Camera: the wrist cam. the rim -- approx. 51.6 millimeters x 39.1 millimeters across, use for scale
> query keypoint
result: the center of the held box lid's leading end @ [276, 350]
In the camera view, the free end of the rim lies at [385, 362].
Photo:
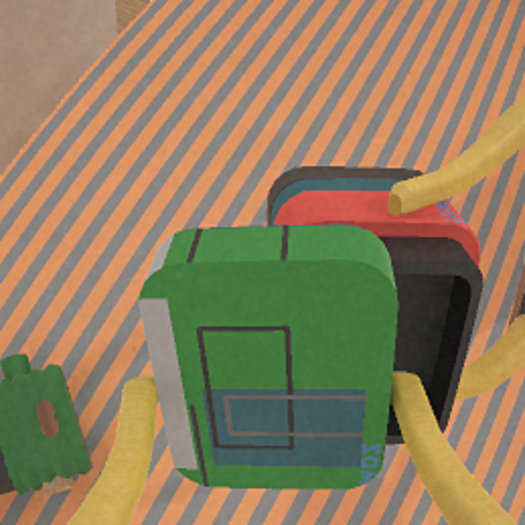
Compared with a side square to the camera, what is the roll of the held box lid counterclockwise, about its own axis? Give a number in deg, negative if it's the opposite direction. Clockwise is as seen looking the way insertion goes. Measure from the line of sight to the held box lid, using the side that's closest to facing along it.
+6
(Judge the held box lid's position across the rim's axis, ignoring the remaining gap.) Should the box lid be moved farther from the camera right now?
Yes
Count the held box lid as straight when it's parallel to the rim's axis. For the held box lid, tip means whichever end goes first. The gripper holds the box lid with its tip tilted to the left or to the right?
The tip is tilted to the right.
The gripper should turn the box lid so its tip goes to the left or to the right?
So the tip goes to the left.
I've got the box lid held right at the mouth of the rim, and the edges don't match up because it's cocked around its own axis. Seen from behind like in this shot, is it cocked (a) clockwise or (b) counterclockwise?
b
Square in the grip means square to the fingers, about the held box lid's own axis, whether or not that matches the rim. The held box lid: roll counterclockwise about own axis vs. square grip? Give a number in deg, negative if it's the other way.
+5
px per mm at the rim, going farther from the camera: 3.5
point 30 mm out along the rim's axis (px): [417, 457]
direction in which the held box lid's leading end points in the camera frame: [0.14, -0.64, 0.75]
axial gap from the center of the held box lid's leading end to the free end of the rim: 4 mm
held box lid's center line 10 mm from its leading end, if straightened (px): [280, 379]
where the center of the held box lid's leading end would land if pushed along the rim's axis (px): [274, 339]
